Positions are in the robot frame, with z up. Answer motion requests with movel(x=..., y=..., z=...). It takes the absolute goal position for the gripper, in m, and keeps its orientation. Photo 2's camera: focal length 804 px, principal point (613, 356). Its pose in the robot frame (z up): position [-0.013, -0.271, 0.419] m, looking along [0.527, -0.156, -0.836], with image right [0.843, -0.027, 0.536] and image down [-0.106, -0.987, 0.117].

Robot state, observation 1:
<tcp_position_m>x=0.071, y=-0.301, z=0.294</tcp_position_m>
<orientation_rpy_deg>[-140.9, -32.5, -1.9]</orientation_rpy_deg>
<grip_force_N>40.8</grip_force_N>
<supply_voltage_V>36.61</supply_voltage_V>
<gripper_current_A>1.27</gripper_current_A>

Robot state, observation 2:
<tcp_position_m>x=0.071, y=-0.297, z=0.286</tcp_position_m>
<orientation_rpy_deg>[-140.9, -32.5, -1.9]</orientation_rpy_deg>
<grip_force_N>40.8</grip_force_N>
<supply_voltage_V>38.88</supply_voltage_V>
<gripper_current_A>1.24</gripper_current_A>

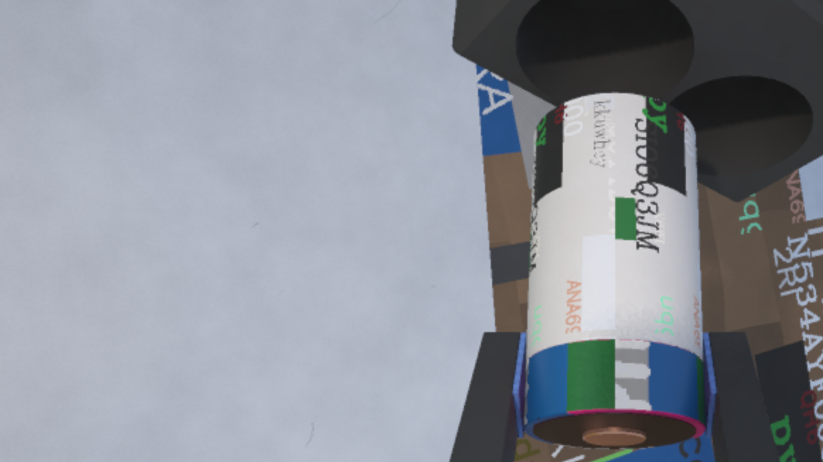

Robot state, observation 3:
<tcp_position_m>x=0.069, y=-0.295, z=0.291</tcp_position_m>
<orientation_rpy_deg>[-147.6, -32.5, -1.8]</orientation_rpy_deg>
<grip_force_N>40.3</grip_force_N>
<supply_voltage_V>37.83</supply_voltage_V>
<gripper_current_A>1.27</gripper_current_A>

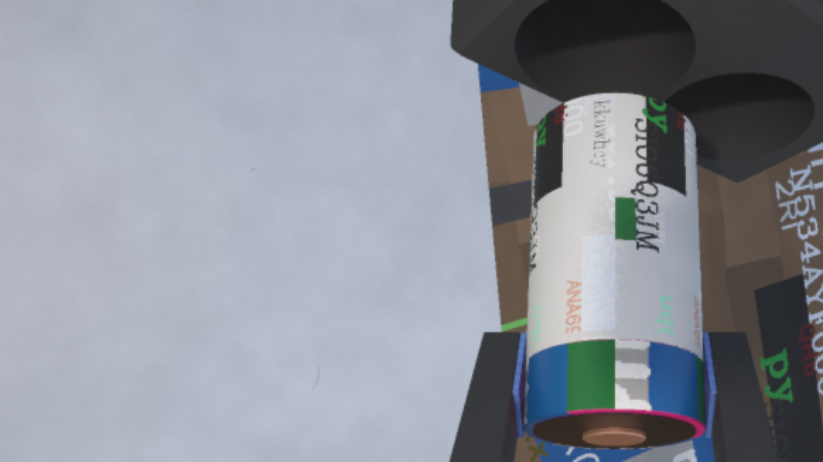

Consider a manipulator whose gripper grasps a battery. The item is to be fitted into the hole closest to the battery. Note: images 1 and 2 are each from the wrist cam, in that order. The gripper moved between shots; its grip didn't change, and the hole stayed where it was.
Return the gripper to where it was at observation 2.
movel(x=0.071, y=-0.297, z=0.286)

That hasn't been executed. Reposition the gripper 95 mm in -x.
movel(x=-0.026, y=-0.295, z=0.291)
